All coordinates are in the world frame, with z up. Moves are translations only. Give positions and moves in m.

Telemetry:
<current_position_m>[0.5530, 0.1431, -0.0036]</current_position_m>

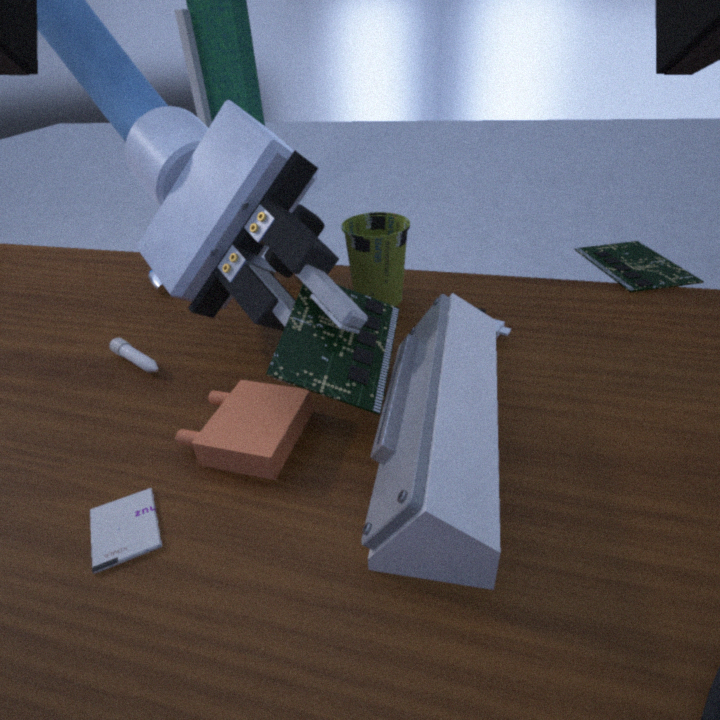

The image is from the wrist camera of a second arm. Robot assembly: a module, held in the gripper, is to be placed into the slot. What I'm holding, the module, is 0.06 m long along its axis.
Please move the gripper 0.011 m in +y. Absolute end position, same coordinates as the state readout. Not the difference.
[0.5530, 0.1541, -0.0036]
